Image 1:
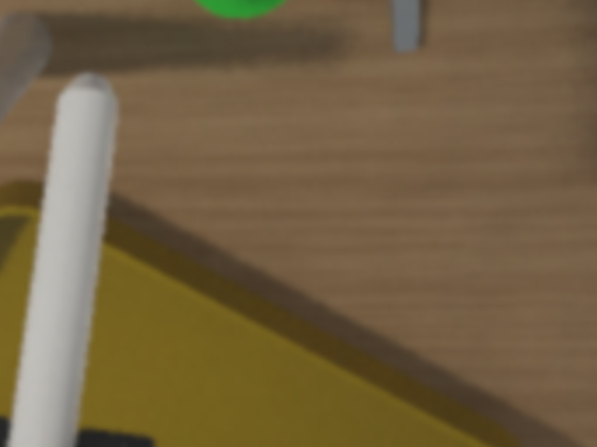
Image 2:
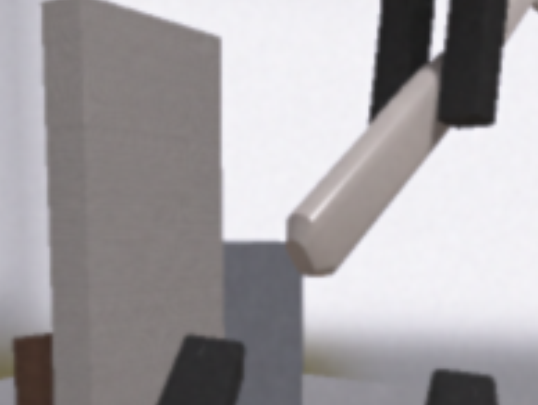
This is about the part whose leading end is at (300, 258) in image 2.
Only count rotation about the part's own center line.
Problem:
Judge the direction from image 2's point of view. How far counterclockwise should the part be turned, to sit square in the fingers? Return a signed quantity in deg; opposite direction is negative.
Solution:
+3
